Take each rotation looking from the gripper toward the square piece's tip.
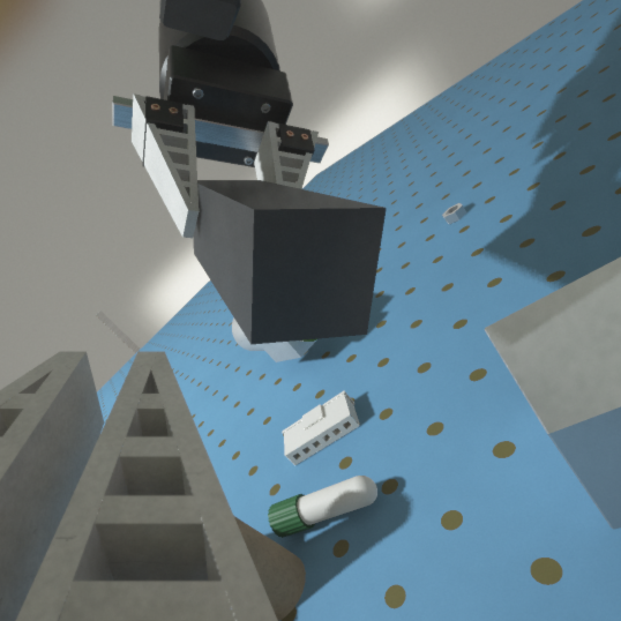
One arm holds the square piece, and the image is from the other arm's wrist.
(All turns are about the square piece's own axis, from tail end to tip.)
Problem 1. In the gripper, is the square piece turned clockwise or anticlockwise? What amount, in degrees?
clockwise, 8°
